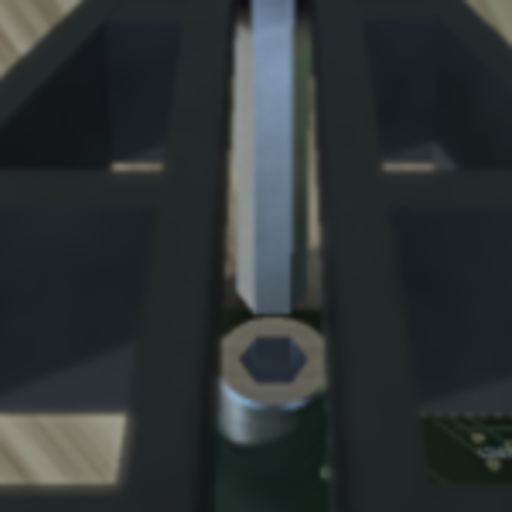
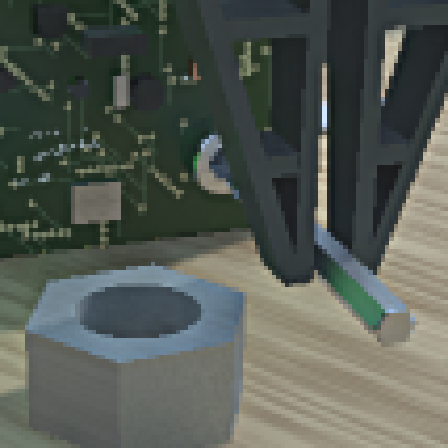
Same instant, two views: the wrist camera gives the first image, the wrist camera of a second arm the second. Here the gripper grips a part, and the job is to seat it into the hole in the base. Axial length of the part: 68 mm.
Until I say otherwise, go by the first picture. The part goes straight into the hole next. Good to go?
Yes. It's lined up and straight, so push it straight in.
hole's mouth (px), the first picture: (273, 359)
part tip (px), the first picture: (272, 294)
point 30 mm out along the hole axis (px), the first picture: (273, 117)
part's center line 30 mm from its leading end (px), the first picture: (272, 40)
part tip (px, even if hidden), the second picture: (242, 177)
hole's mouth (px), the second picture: (226, 163)
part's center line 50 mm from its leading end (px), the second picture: (349, 281)
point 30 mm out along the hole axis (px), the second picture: (283, 218)
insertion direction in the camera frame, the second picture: [-0.36, -0.31, 0.88]
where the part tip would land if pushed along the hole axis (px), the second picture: (226, 163)
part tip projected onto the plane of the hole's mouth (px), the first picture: (272, 359)
